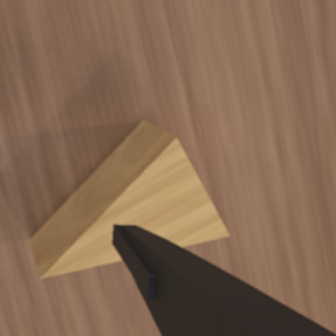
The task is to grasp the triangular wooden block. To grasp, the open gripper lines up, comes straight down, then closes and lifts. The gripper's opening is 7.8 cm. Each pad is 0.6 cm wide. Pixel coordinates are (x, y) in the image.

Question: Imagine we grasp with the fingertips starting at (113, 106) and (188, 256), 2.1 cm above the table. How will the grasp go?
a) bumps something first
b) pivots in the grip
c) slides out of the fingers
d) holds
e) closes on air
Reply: d
